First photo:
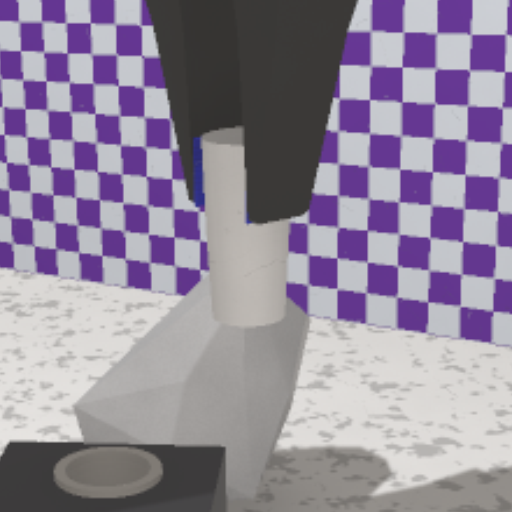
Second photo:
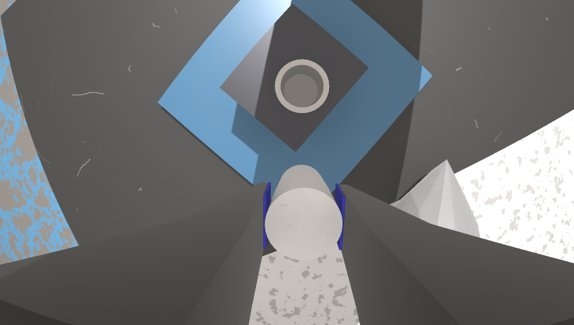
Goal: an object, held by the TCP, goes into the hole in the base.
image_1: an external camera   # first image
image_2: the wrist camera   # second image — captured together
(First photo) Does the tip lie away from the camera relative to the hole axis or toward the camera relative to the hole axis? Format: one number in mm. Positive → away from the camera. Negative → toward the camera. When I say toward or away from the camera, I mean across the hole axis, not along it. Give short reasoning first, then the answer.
Tip at (248, 315), hole at (107, 468)
Gap along the axis ≈ 30.8 mm
Pushed straight in, it lands at (250, 428)
Its miss has a component of 36.4 px away from the camera
Scale that way ≈ 1.6 px/mm
Offset = 36.4 / 1.6 = 22.7 mm
So: 22.7
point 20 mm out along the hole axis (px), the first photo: (104, 392)
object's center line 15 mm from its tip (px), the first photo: (247, 257)
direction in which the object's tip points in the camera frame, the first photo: [0.06, 0.94, 0.35]
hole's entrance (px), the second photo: (302, 86)
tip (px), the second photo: (301, 186)
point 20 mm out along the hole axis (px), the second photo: (302, 83)
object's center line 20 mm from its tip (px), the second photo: (302, 200)
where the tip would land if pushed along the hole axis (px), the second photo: (300, 171)
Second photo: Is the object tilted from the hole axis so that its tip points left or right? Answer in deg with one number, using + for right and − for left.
0
